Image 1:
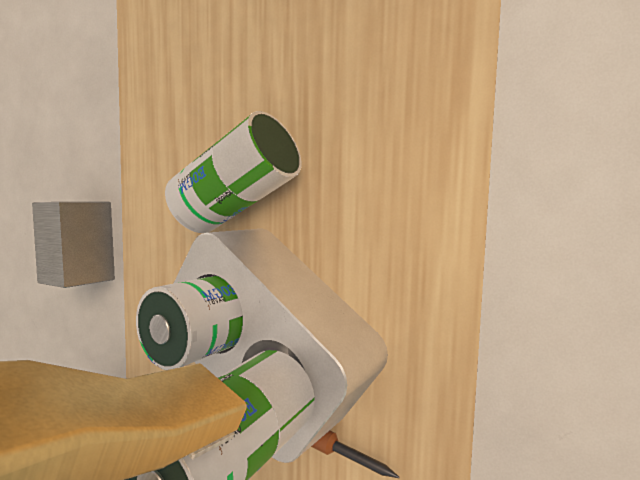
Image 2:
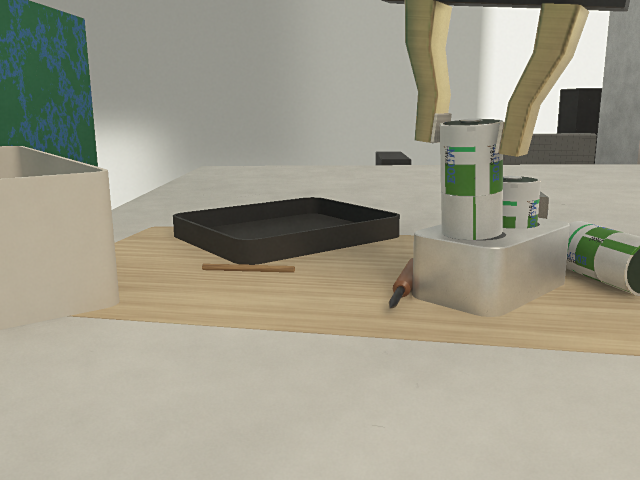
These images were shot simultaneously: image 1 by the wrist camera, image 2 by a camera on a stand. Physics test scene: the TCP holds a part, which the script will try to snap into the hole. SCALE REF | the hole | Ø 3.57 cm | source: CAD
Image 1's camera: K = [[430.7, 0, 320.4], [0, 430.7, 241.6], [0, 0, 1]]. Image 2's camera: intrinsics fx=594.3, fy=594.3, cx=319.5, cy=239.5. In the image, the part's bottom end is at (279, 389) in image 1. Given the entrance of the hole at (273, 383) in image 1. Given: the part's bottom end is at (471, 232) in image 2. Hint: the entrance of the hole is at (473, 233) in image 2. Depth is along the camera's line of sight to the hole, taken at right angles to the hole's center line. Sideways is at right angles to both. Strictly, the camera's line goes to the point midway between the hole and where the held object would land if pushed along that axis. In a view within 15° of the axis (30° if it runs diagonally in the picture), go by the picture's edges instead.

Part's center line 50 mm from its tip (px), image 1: (184, 462)
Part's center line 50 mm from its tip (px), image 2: (471, 142)
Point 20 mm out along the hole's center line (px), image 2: (475, 198)
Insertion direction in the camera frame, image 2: [0.01, 0.97, 0.23]
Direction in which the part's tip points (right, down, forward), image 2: [0.07, 0.96, 0.27]
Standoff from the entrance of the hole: 1.4 mm
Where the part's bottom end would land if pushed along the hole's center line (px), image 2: (471, 234)
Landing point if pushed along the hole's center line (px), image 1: (281, 388)
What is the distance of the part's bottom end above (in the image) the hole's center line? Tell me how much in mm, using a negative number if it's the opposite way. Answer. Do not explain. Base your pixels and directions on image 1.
-3.4
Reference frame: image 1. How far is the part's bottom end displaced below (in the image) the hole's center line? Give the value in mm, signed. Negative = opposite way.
3.4
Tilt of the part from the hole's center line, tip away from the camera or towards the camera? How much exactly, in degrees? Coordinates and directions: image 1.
Away, 0.8 degrees
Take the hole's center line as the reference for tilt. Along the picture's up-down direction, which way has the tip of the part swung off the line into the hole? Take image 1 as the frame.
Upward
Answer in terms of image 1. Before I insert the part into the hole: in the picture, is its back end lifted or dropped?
Dropped
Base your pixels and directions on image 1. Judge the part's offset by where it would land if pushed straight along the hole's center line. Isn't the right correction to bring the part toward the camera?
No
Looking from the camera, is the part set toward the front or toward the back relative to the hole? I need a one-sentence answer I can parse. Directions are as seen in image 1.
It is set toward the front.
